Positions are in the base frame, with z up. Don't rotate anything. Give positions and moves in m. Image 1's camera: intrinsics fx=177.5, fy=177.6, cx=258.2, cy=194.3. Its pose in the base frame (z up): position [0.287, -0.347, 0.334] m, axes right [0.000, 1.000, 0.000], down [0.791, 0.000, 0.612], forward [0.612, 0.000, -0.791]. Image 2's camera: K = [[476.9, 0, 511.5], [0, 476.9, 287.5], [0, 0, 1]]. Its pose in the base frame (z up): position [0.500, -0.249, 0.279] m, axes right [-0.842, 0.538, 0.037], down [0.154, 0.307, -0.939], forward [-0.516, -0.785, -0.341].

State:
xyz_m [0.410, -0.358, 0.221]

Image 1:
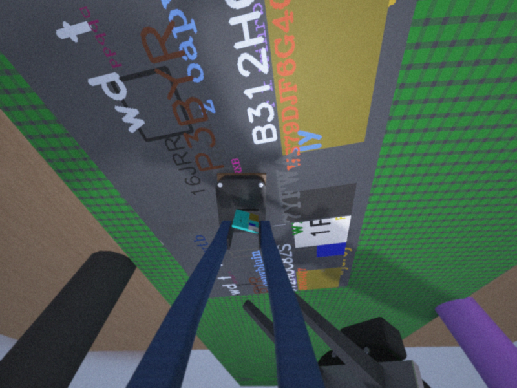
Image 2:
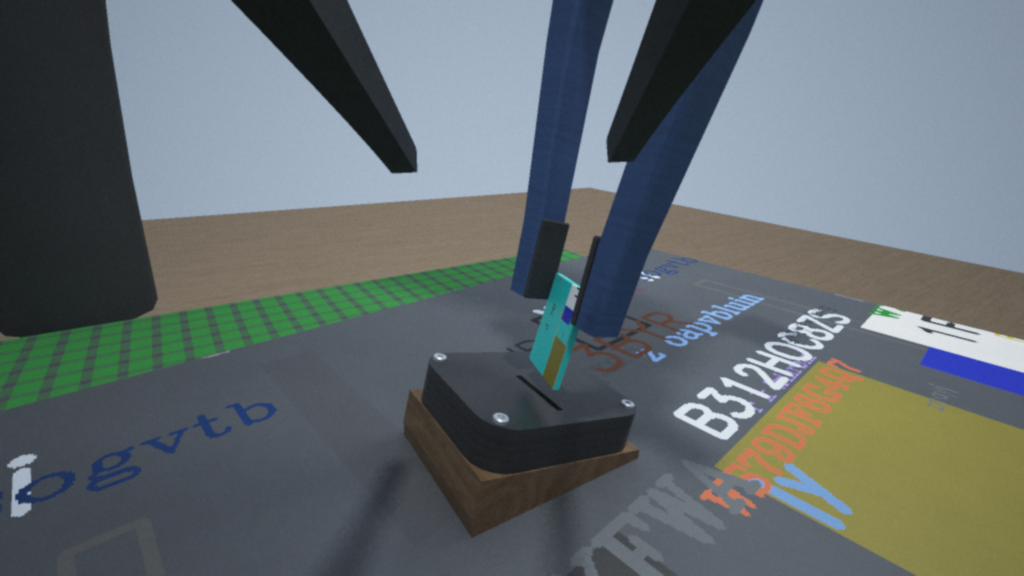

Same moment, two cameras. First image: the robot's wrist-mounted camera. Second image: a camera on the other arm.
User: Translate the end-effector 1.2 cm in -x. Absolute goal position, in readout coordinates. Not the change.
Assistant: [0.398, -0.358, 0.221]
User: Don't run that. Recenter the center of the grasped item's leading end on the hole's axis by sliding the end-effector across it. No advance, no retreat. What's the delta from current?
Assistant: [0.000, 0.000, 0.000]
